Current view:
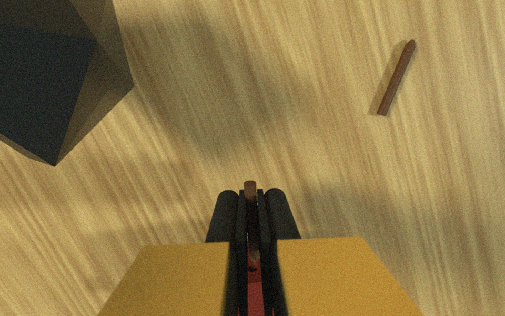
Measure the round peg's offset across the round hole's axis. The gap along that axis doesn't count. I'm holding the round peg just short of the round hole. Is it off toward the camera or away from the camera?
It's off toward the camera.
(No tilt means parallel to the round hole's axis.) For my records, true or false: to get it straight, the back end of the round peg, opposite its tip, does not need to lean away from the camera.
False
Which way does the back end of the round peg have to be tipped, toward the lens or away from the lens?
Away from the lens
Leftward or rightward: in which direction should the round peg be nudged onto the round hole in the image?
Leftward
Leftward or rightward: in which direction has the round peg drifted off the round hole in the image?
Rightward
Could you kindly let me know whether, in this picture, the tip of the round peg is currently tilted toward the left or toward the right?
The tip is tilted toward the left.
